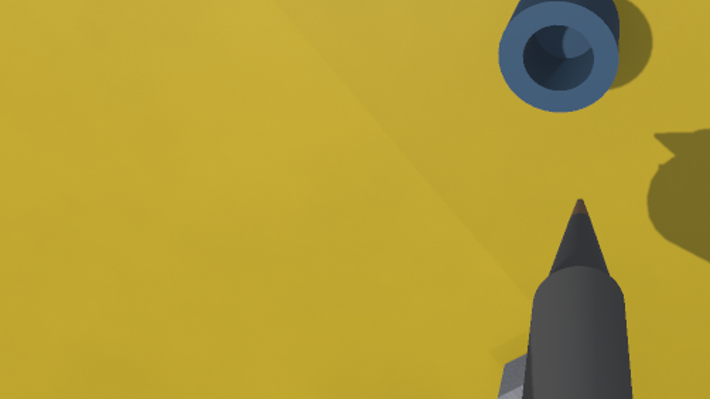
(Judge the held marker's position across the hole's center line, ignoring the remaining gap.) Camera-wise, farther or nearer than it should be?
Farther
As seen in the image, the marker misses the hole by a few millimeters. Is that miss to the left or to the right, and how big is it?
To the right, 11.9 mm
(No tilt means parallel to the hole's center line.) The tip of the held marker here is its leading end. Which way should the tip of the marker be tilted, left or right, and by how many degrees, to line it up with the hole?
Right, 2.8 degrees
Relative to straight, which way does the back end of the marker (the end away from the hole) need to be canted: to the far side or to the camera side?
Far side
